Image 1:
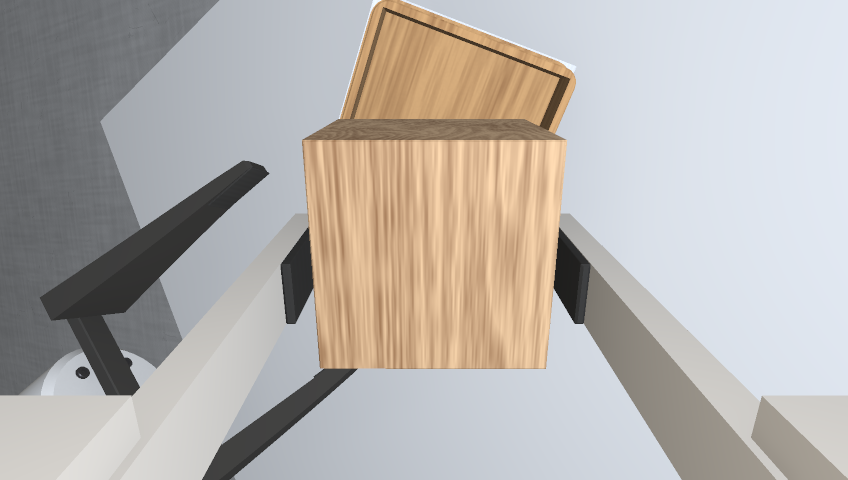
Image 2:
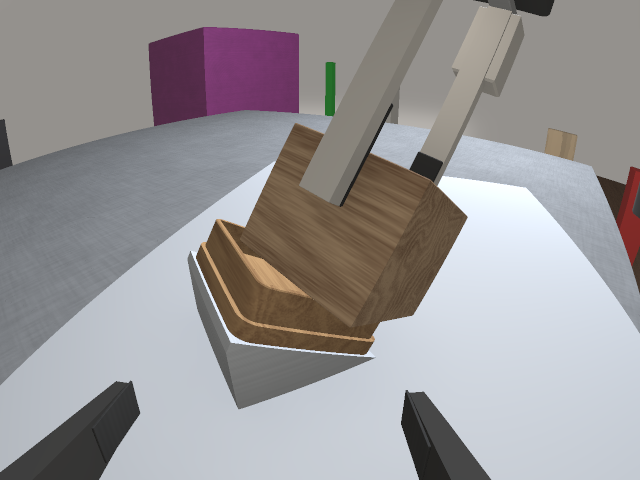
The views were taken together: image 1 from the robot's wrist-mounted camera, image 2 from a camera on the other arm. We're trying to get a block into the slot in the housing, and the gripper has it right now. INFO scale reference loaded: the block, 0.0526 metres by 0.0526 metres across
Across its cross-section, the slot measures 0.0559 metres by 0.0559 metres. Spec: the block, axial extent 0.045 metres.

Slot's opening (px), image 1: [444, 139]
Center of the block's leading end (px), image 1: [431, 208]
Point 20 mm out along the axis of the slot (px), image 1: [447, 149]
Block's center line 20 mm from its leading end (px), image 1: [431, 228]
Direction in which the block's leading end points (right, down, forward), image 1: [0.00, -0.32, 0.95]
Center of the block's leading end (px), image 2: [332, 281]
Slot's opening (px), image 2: [298, 263]
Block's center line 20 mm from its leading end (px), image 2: [357, 233]
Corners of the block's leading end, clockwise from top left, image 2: [239, 240], [321, 253], [412, 316], [350, 328]
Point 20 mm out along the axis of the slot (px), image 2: [319, 220]
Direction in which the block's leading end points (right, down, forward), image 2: [-0.44, 0.87, 0.20]
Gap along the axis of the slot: 4 mm
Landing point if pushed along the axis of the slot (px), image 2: [327, 289]
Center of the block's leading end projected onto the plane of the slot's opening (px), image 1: [430, 205]

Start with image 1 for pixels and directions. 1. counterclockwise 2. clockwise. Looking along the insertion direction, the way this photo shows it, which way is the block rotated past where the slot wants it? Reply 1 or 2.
1

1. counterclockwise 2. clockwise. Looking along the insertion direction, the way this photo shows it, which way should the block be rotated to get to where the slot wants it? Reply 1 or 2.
2

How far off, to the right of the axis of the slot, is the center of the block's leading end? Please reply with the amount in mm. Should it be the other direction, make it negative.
-4

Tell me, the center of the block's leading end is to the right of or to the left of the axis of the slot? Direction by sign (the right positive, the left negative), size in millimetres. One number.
-4

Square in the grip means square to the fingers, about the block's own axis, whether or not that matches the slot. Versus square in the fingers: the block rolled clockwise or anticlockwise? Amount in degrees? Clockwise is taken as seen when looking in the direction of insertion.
0°

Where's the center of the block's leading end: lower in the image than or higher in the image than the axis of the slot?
Lower

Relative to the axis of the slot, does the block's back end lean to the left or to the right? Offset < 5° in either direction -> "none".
none
